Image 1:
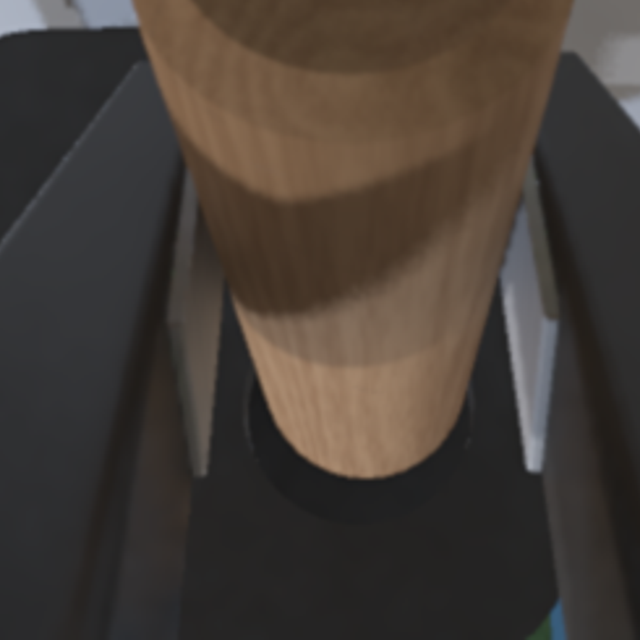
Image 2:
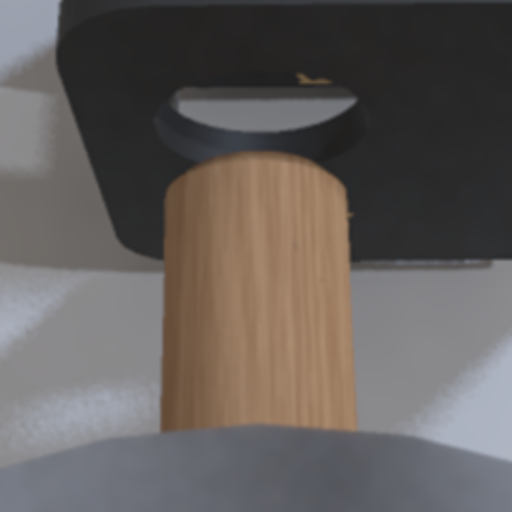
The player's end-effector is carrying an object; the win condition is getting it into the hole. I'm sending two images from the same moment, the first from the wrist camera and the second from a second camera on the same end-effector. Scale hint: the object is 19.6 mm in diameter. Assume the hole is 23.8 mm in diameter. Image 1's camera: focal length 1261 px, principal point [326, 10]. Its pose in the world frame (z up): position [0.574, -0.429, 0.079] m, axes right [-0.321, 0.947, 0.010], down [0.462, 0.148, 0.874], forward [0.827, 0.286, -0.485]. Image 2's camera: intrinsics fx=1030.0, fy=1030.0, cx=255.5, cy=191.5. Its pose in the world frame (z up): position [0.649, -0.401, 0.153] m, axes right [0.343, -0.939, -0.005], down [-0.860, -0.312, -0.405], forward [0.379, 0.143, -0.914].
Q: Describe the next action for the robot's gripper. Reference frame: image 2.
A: It's lined up and straight, so push it straight in.
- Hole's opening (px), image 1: [358, 401]
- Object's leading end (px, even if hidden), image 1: [365, 376]
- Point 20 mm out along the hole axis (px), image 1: [355, 352]
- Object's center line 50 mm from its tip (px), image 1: [359, 195]
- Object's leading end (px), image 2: [255, 182]
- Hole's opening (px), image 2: [262, 126]
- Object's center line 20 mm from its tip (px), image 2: [257, 361]
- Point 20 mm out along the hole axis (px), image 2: [264, 298]
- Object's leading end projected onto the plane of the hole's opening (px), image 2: [255, 130]
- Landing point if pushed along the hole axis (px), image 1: [365, 390]
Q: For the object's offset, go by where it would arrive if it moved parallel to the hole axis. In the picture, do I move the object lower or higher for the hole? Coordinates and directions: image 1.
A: Move it lower in the picture.
